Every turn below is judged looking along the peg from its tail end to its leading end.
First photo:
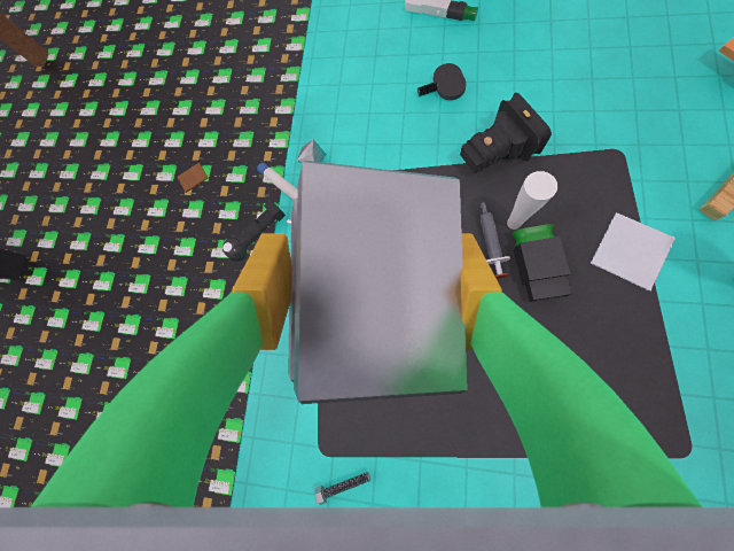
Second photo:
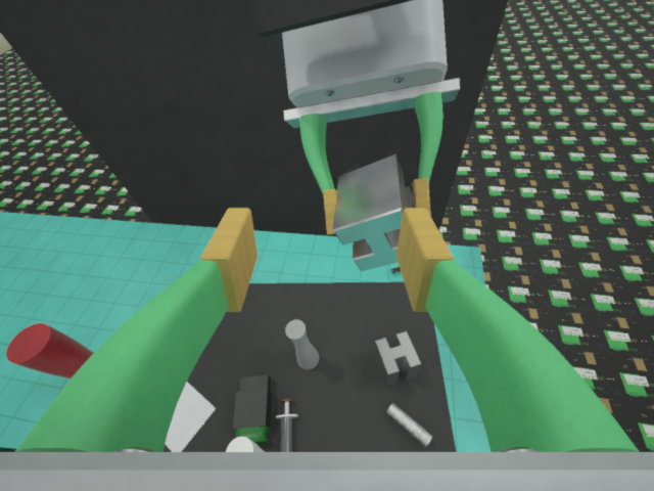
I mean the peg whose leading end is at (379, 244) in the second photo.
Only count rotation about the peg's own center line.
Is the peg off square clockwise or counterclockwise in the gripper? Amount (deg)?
clockwise, 16°
